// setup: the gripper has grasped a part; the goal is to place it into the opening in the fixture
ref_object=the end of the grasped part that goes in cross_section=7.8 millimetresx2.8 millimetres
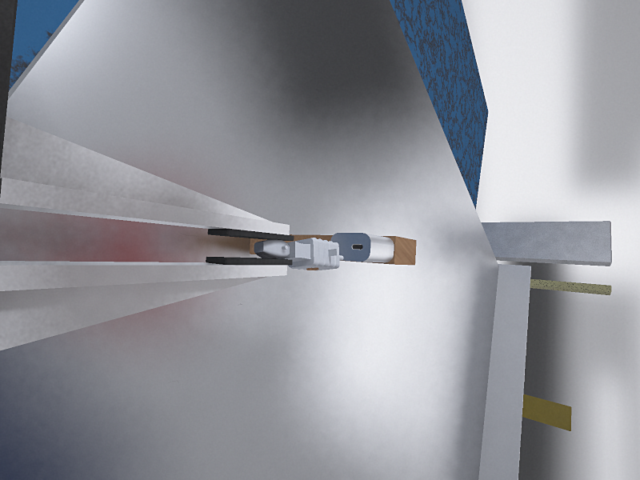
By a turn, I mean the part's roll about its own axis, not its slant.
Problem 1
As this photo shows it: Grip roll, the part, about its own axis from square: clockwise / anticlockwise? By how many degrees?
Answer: anticlockwise, 9 deg
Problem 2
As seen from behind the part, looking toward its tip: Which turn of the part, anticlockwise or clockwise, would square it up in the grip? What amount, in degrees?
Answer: clockwise, 9 deg
